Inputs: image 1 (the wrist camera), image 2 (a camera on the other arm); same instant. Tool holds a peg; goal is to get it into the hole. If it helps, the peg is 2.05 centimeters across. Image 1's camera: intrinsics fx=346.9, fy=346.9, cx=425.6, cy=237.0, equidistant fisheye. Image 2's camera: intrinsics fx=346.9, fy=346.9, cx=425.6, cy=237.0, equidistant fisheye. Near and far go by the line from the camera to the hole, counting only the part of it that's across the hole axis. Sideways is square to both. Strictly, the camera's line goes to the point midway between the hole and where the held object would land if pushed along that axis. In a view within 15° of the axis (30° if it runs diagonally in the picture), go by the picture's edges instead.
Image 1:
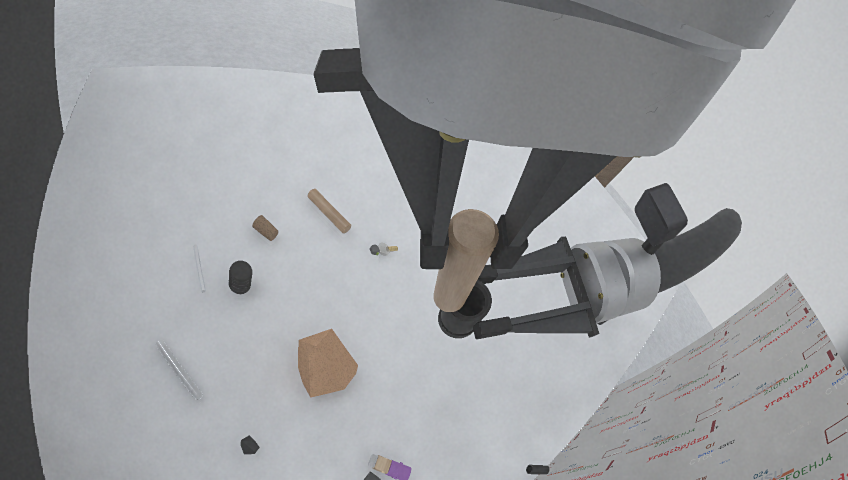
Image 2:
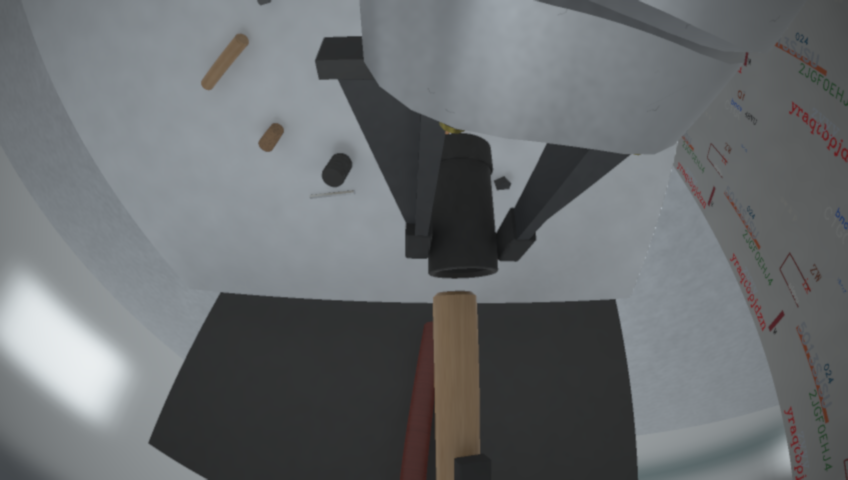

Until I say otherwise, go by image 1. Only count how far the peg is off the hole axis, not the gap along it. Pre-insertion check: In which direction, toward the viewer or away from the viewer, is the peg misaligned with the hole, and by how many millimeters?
Toward the viewer, 6.7 mm

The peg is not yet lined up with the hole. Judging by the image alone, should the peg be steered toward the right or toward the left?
Toward the right

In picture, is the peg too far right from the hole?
No
